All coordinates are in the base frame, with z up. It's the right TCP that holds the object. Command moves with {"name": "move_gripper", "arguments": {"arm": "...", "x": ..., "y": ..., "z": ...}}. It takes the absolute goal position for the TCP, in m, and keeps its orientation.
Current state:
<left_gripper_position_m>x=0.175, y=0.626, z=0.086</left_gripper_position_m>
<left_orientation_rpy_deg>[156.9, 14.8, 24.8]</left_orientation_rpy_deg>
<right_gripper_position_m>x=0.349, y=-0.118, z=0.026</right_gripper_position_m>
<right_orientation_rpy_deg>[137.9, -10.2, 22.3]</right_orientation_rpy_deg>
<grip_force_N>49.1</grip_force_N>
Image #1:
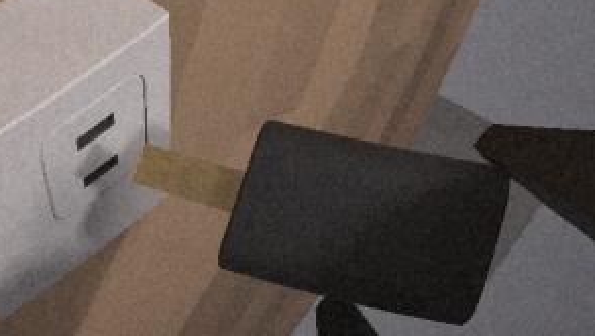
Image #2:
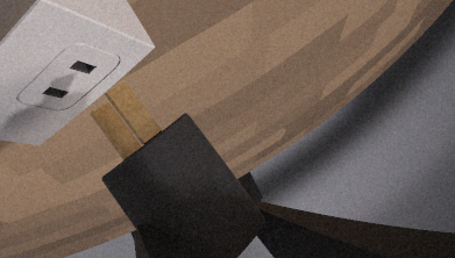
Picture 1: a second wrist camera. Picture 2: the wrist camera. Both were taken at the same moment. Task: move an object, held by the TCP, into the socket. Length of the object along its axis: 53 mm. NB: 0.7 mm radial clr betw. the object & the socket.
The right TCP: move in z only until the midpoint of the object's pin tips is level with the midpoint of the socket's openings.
{"name": "move_gripper", "arguments": {"arm": "right", "x": 0.349, "y": -0.118, "z": 0.013}}

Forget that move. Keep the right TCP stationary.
{"name": "move_gripper", "arguments": {"arm": "right", "x": 0.349, "y": -0.118, "z": 0.026}}

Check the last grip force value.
49.1 N
